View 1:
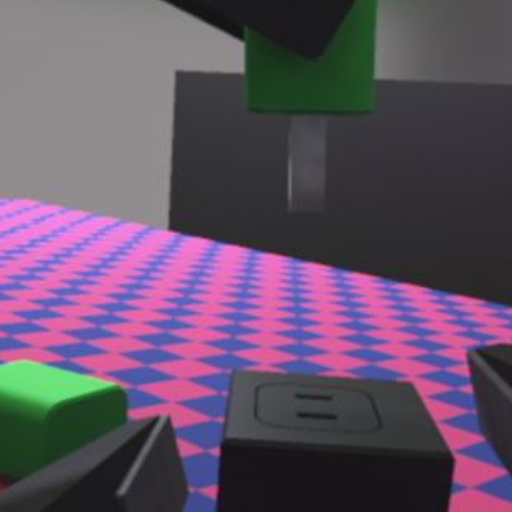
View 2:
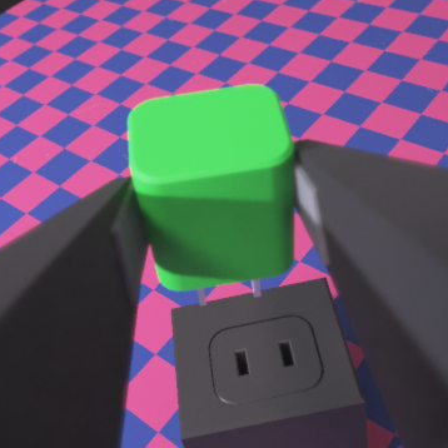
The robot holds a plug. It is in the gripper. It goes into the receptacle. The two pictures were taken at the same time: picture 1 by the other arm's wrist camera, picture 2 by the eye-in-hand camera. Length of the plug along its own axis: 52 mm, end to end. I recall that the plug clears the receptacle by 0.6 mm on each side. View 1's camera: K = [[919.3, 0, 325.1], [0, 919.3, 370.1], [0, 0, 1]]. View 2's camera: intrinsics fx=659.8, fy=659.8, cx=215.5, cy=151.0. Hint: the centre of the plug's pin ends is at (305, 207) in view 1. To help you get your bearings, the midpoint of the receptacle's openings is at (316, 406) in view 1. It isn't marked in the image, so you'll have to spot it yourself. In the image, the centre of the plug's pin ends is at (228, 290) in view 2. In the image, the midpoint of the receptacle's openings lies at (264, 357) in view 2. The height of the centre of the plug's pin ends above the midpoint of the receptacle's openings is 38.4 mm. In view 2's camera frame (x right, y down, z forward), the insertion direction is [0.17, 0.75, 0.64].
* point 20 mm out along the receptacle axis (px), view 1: (325, 307)
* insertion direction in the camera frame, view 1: [-0.09, 0.96, 0.25]
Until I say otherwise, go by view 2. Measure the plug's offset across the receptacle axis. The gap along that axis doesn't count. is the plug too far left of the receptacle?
yes
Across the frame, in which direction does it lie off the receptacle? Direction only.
left
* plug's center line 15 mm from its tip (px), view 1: (307, 127)
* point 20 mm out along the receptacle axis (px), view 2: (254, 315)
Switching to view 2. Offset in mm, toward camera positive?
5 mm
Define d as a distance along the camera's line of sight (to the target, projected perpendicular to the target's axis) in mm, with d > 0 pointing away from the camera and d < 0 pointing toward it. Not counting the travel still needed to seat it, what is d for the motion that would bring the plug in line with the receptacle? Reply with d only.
5
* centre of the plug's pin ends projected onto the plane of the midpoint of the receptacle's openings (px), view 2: (251, 377)
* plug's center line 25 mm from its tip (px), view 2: (219, 222)
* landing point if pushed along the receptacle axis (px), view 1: (289, 397)
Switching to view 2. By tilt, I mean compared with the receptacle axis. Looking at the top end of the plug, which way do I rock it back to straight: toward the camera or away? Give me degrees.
Away from the camera, 4°
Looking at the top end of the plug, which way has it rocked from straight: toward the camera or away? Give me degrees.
Toward the camera, 4°
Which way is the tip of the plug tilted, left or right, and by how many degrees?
Left, 4 degrees
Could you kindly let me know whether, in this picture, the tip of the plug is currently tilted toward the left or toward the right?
The tip is tilted toward the left.
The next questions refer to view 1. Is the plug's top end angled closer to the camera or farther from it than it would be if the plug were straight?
It's angled closer to the camera.
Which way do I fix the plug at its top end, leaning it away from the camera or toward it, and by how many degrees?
Away from the camera, 5°
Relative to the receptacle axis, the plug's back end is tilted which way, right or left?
left
